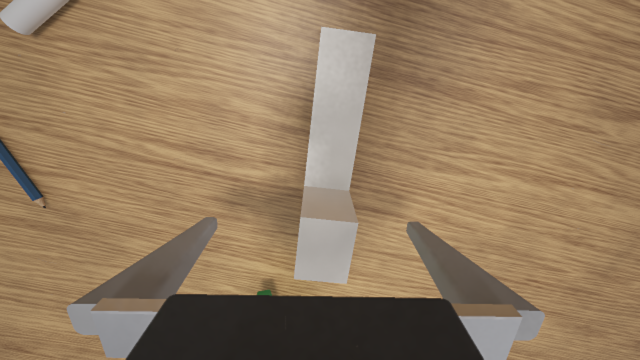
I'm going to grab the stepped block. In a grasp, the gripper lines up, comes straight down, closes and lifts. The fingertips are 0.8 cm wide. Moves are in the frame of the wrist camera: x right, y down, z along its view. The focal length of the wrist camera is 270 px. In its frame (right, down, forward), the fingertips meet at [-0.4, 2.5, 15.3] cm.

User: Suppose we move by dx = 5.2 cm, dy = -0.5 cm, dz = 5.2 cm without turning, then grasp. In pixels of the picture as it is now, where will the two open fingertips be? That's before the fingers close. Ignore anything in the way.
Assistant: [312, 205] and [452, 208]

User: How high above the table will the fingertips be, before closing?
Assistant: 3.6 cm

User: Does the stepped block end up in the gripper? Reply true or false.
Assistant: false
